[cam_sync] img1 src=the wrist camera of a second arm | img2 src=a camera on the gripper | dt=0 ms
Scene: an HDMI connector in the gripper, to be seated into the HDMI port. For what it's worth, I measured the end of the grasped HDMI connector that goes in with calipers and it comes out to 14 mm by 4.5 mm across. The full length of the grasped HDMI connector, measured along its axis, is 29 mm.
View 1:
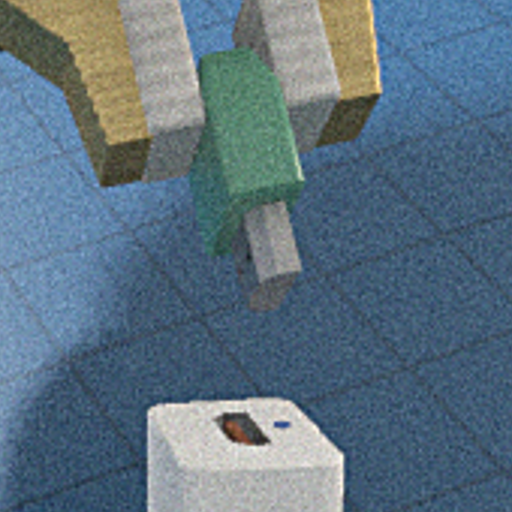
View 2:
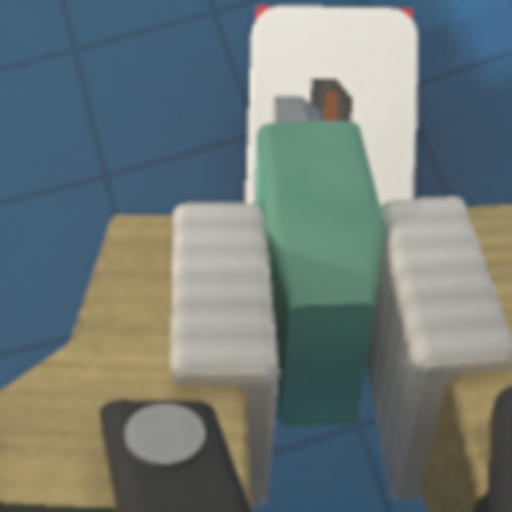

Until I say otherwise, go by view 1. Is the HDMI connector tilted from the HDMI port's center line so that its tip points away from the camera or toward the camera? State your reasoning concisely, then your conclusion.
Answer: If it were straight, the HDMI connector would be seen about 78° from end-on
It's seen about 106° from end-on
Its tail end leans 106 - 78 = 28° away from the camera, so its tip points toward the camera
So: Toward
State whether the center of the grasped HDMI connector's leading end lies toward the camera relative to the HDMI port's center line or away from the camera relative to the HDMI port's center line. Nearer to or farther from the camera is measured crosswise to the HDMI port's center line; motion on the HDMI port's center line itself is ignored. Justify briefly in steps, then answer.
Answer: Tip at (271, 294), HDMI port at (240, 428)
Gap along the axis ≈ 16.4 mm
Pushed straight in, it lands at (268, 426)
Its miss has a component of 2.4 px away from the camera
Scale that way ≈ 2.32 px/mm
Offset = 2.4 / 2.32 = 1.0 mm
So: Away
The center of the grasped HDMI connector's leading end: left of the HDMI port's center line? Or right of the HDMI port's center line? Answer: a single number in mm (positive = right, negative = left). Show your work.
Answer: Tip at (271, 294), HDMI port at (240, 428)
Gap along the axis ≈ 16.4 mm
Pushed straight in, it lands at (268, 426)
Its miss has a component of 28.8 px right
Scale that way ≈ 8.39 px/mm
Offset = 28.8 / 8.39 = 3.4 mm
So: +3.4
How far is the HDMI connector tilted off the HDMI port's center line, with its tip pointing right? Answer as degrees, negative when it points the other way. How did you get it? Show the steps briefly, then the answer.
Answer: Tip at (271, 294)
20 mm back along its center line: (233, 140)
If it were straight, that would be at (275, 123)
The difference has a component of 42.0 px left
At about 8.65 px/mm, that's 42.0 / 8.65 = 4.9 mm
Its tail end leans asin(4.9 / 20) = 14° that way, so its tip points right
So: +14
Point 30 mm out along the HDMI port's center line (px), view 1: (244, 180)
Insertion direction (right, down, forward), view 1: [0.05, 0.95, 0.31]
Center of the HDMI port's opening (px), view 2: (330, 140)
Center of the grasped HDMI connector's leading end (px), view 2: (294, 154)
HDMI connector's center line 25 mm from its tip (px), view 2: (320, 336)
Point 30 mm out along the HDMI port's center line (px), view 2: (331, 166)
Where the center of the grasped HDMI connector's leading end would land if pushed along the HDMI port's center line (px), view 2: (298, 141)
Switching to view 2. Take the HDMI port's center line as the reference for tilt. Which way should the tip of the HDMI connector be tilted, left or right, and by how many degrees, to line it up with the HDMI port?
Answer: Right, 6 degrees
